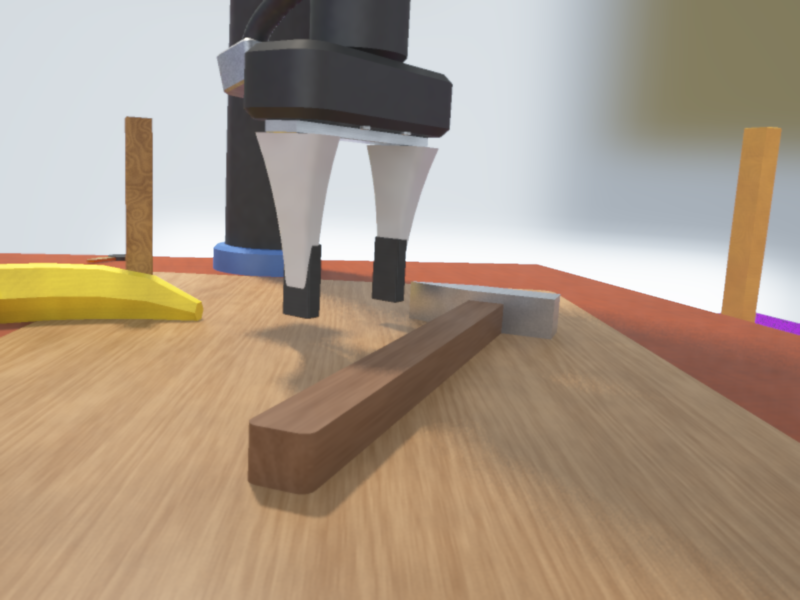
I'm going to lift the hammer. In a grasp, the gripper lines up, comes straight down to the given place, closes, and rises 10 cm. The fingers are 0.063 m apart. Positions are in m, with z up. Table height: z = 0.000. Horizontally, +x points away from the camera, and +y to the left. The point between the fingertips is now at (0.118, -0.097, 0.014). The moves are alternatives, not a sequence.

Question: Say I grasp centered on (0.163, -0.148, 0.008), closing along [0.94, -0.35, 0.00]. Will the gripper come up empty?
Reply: No

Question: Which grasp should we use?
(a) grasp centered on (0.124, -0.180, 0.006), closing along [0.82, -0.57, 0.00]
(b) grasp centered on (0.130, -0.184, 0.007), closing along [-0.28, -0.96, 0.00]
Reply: (b)

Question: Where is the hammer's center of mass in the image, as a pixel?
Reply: (486, 315)

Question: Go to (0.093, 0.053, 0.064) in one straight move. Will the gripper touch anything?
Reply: No.

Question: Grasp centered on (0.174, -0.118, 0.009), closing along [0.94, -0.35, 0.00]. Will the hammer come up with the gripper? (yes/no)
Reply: no

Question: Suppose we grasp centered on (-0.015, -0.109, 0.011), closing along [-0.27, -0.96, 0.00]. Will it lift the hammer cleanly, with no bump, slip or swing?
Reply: No.

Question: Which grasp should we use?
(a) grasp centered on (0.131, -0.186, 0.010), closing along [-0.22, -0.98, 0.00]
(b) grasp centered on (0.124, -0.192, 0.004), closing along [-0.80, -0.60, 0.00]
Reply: (a)

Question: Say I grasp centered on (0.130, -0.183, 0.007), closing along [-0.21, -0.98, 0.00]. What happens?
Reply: It's held firmly, and lifts cleanly.

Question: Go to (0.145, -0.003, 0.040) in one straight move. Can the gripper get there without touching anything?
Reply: Yes
